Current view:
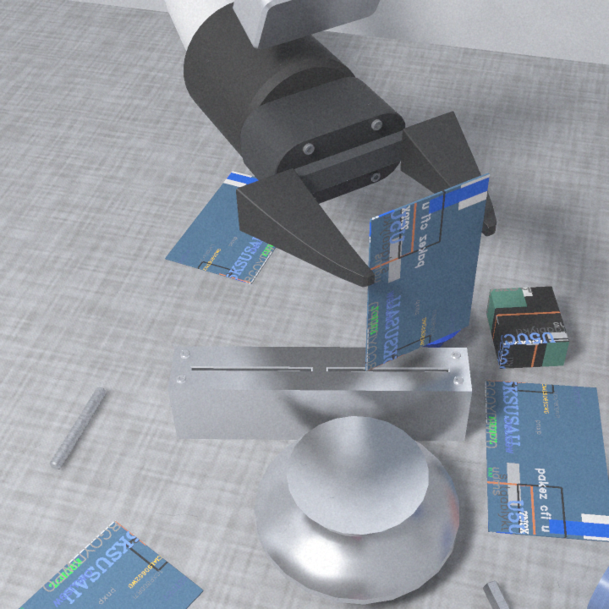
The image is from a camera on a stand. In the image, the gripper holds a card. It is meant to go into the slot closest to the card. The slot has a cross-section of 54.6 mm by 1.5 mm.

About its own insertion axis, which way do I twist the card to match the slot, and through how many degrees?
Clockwise, through 31 degrees.

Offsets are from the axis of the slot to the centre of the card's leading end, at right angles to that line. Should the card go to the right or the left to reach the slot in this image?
The left

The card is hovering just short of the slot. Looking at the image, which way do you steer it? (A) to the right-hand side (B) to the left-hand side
B

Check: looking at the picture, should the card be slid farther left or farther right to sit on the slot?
Farther left
